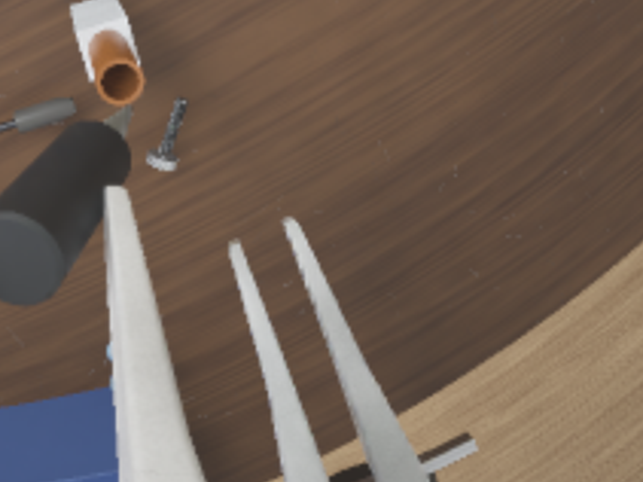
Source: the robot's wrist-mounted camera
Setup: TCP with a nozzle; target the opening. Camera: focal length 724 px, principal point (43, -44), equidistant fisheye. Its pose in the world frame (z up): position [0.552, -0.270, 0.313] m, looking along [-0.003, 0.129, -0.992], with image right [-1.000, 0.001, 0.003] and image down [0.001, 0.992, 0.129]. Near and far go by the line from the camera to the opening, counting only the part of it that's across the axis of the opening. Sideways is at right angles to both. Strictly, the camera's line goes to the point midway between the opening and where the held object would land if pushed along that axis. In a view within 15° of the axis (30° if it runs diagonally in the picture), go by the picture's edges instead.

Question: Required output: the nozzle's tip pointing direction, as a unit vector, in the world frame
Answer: [-0.33, 0.03, -0.94]
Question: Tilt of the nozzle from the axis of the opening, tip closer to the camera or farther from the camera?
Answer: Farther
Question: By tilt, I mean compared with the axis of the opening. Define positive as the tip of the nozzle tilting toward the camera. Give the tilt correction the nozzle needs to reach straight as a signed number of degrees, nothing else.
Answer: 8
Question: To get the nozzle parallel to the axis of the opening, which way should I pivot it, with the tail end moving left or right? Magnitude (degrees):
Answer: 18 degrees right
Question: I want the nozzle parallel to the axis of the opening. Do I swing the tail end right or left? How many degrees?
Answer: 18 degrees right
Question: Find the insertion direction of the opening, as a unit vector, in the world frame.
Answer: [0.00, 0.00, -1.00]
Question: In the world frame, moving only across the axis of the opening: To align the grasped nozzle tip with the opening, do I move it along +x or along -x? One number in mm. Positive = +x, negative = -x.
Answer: 0
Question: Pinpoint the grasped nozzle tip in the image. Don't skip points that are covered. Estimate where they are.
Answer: (129, 108)
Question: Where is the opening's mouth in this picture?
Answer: (120, 82)
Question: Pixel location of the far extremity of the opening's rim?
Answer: (126, 99)
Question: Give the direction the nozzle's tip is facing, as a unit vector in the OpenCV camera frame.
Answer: [0.33, -0.10, 0.94]
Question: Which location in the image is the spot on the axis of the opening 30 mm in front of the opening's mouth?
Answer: (131, 113)
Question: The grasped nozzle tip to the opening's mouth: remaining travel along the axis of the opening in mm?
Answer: Unclear at this size: about 9 to 33 mm. A closer look would help.
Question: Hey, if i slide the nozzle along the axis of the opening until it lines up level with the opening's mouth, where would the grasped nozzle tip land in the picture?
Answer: (120, 82)
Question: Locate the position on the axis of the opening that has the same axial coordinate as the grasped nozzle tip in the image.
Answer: (129, 108)
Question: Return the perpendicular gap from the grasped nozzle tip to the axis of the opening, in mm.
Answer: 0
